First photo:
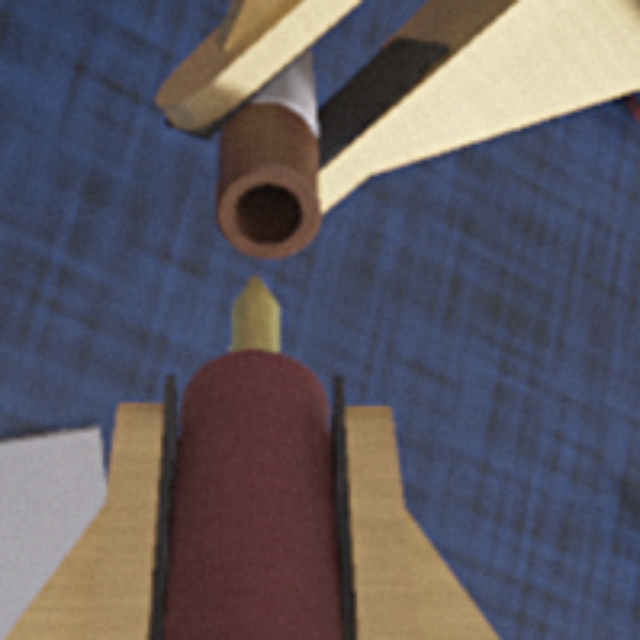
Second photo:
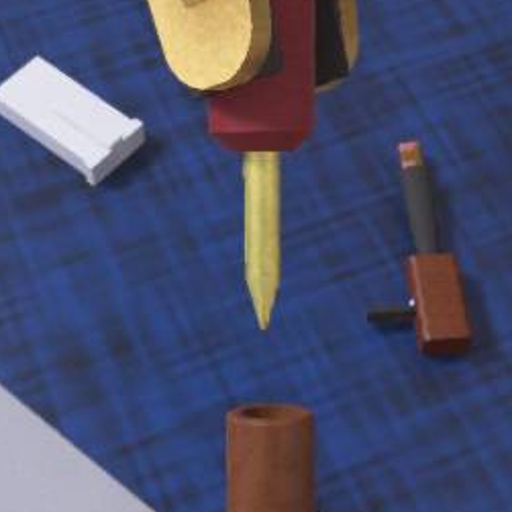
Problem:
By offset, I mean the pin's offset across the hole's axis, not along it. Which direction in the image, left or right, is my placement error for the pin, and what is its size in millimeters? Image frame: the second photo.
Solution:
Left, 0.6 mm

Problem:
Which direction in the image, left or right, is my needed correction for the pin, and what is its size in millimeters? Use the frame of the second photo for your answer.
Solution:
Right, 0.6 mm

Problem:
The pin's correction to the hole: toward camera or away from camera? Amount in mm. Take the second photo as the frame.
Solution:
Toward camera, 1.8 mm.
